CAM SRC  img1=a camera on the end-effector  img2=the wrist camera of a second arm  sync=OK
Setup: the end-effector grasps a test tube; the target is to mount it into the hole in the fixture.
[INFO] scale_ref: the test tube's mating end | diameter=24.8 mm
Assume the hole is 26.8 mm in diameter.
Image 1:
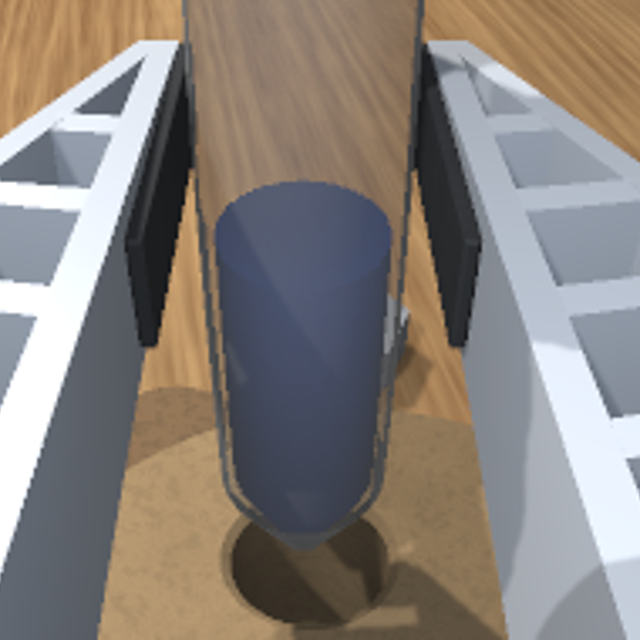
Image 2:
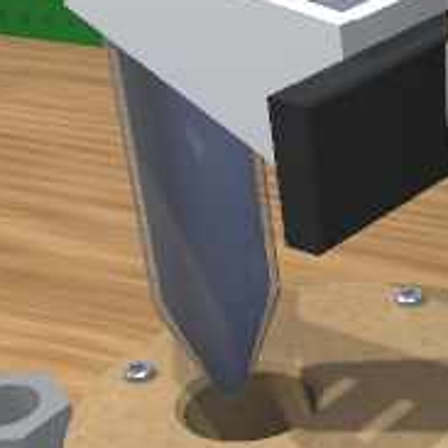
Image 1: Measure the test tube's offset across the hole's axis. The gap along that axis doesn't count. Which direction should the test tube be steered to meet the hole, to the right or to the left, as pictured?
It should be steered to the right.

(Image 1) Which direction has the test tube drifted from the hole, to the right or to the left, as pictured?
It has drifted to the left.

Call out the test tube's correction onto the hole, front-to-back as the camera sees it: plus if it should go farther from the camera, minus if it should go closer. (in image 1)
-3.5 mm
